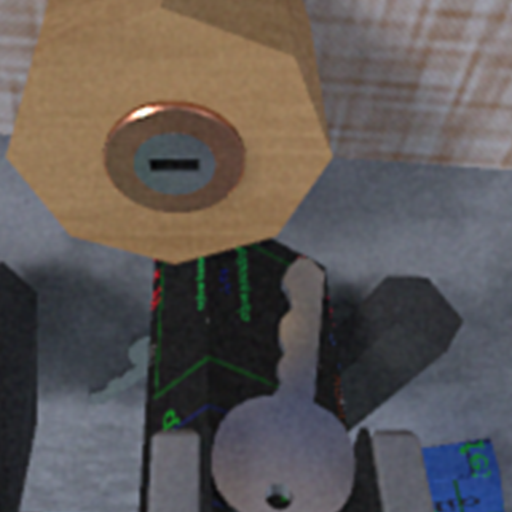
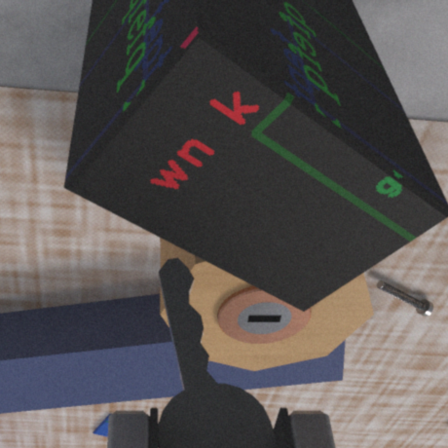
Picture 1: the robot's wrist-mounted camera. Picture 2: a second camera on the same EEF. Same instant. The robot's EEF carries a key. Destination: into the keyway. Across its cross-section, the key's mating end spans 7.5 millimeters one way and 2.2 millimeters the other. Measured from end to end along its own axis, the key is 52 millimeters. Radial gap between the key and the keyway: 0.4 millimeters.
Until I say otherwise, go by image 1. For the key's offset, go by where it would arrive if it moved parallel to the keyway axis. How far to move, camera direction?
24.5 mm toward the camera.
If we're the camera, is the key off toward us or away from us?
away from us
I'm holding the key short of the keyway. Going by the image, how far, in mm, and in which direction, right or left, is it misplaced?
22.0 mm, right
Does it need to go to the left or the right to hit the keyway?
left
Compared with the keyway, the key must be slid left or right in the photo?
Left
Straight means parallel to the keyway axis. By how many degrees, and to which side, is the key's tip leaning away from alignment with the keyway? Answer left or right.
10 degrees, right
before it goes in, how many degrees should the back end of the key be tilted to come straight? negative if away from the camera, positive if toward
-4°
